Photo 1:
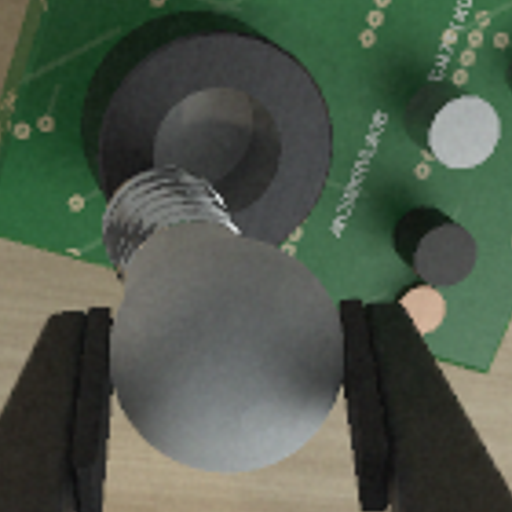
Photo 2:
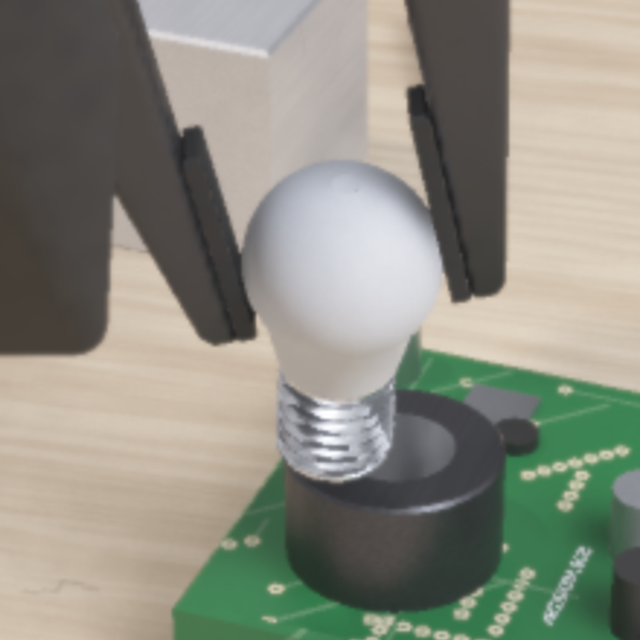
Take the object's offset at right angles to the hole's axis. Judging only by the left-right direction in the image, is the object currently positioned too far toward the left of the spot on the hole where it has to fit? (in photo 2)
Yes
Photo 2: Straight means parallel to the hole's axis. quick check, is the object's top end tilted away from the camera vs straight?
no
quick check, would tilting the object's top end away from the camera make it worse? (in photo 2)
no
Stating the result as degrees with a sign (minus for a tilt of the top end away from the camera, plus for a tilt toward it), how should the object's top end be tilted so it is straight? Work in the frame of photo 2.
-11°
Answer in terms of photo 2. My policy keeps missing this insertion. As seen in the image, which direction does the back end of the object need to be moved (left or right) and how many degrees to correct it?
Left, 2 degrees
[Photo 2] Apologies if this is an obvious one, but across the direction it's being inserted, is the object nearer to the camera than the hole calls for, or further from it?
nearer
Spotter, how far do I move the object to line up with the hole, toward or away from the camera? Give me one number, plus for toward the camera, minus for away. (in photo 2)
-5 mm
